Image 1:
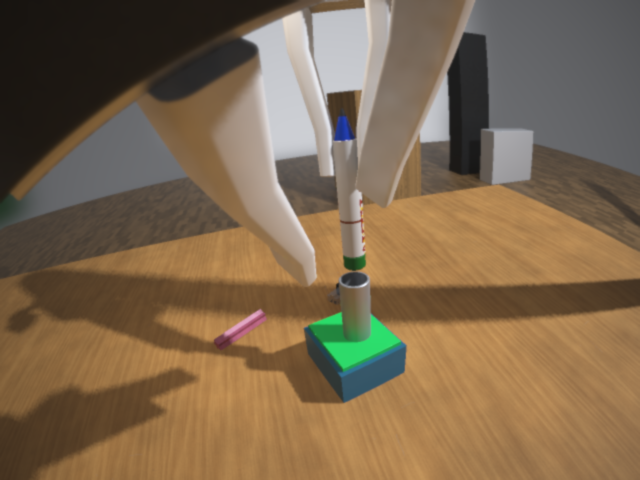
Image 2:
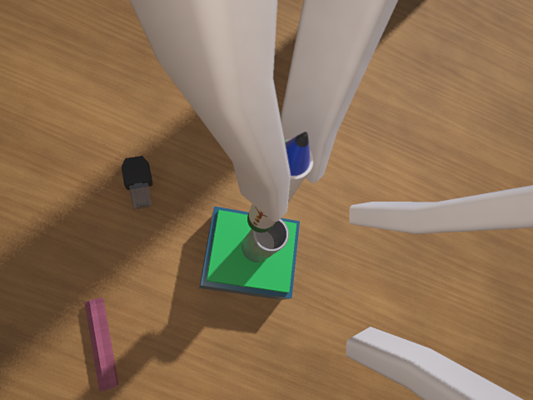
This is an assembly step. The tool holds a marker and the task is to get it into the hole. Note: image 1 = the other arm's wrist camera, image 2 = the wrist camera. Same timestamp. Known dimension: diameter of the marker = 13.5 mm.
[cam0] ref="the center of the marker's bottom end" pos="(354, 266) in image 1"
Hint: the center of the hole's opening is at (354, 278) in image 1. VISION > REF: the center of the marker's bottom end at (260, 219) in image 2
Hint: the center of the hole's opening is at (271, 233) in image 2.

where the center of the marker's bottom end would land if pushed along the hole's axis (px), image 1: (355, 271)
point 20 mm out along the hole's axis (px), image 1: (352, 248)

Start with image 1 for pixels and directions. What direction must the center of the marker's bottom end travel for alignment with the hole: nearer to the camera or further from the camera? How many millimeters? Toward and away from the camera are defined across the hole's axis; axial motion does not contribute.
nearer, 8.4 mm

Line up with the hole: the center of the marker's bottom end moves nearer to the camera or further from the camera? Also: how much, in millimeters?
nearer, 8.4 mm
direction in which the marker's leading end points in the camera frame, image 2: [-0.15, 0.30, 0.94]

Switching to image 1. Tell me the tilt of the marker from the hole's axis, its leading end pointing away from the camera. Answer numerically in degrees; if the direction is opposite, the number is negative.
-3
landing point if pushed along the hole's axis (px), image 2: (259, 221)
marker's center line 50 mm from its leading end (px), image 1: (348, 185)
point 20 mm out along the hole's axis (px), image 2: (280, 224)
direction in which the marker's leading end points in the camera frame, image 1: [0.10, 0.92, 0.38]
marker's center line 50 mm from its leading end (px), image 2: (278, 185)
